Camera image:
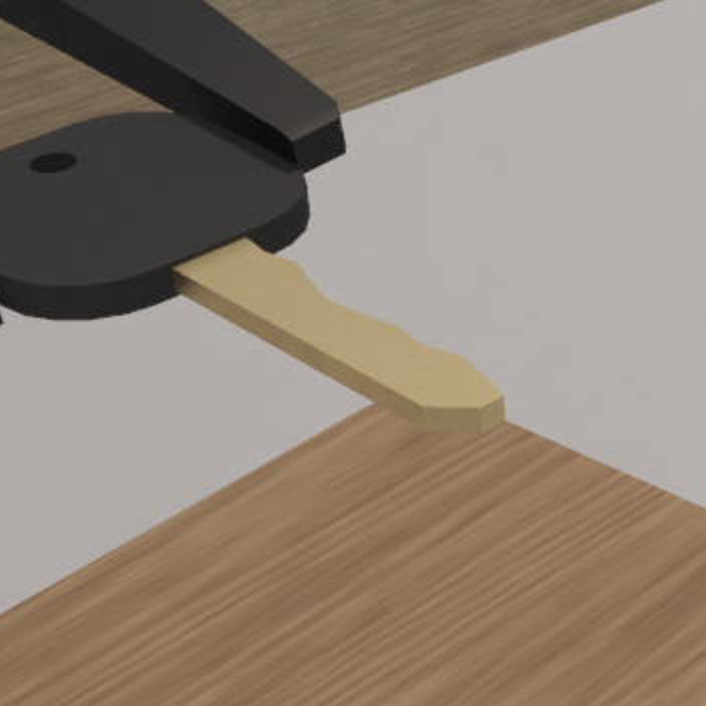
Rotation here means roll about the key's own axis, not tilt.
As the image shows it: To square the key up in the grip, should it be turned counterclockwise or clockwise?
counterclockwise

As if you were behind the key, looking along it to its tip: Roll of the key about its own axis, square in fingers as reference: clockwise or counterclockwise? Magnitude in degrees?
7° counterclockwise

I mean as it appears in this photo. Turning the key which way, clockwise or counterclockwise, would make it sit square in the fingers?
counterclockwise

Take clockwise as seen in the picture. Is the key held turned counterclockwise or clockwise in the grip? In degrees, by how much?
7° clockwise
